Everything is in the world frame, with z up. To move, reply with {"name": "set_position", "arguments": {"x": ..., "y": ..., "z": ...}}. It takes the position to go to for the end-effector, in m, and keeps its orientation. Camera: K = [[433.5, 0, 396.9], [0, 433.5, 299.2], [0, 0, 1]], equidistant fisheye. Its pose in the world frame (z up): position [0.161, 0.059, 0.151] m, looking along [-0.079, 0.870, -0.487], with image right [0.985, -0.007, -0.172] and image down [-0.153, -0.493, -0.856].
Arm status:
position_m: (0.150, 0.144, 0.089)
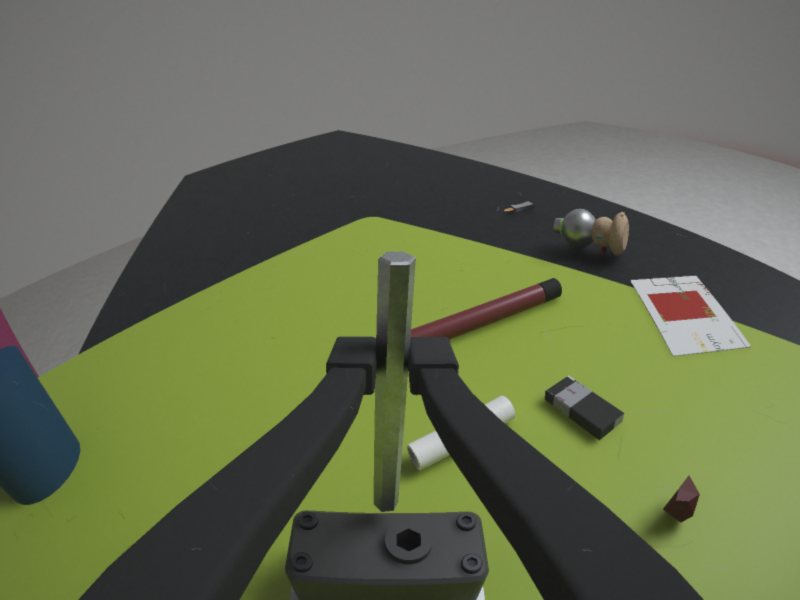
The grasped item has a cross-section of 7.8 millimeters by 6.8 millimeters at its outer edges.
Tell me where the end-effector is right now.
(0.150, 0.144, 0.089)
